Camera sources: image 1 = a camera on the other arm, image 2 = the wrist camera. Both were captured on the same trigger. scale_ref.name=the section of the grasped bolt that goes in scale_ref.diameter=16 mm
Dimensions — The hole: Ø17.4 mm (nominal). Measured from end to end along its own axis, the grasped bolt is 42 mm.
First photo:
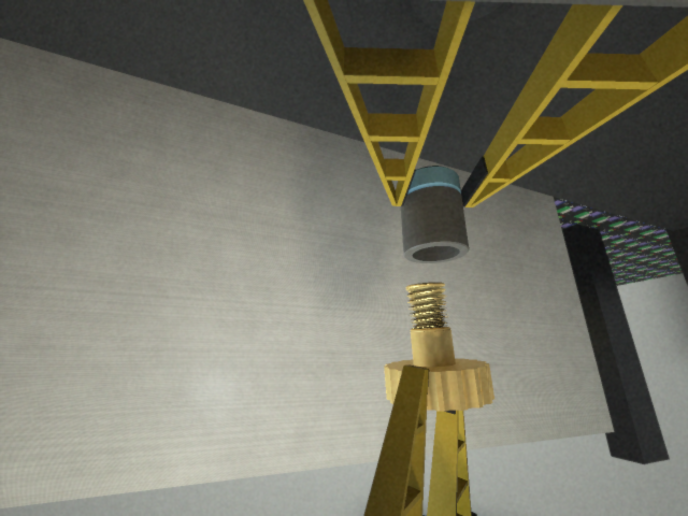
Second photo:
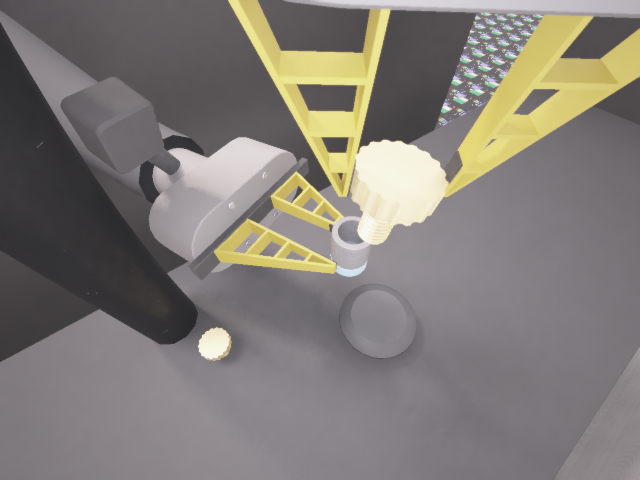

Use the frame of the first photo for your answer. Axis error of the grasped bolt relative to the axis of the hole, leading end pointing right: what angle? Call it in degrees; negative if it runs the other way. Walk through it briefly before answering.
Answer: Leading end at (424, 284)
30 mm back along its center line: (434, 362)
If it were straight, that would be at (431, 363)
The difference has a component of 2.2 px right
At about 2.74 px/mm, that's 2.2 / 2.74 = 0.8 mm
Its back end leans asin(0.8 / 30) = 2° that way, so its leading end points left
So: -2

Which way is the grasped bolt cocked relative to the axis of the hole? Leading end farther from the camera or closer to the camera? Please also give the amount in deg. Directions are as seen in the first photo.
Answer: closer, 7°

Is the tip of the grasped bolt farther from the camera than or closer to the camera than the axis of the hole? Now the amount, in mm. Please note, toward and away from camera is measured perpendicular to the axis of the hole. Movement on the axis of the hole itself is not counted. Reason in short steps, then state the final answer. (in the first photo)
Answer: The first photo: leading end at (424, 284), hole at (435, 254)
The second photo: leading end at (372, 232), hole at (353, 231)
Let g be the gap along the axis, d the offset away from the first photo's camera, and s the offset to the right in the first photo
s ≈ -5.1 mm
In the first photo it looks 12.0 mm out along the axis: 0.95 g + 0.32 d + 0.01 s = 12.0
In the second photo it looks 9.8 mm across the axis (right is positive): 1.0 d + 0.06 s = 9.8
Solving: g = 9.3 mm, d = 10.1 mm
So: farther, 10.1 mm
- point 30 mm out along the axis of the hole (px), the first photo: (444, 335)
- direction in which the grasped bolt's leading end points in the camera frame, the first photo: [-0.06, -0.97, 0.22]
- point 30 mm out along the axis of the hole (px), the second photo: (359, 193)
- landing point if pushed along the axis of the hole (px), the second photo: (369, 242)
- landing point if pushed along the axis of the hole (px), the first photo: (423, 263)

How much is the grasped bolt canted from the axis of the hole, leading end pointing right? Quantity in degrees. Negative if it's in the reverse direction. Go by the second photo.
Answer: -7

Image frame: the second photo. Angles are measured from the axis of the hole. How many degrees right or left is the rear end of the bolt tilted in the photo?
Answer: 7° right.
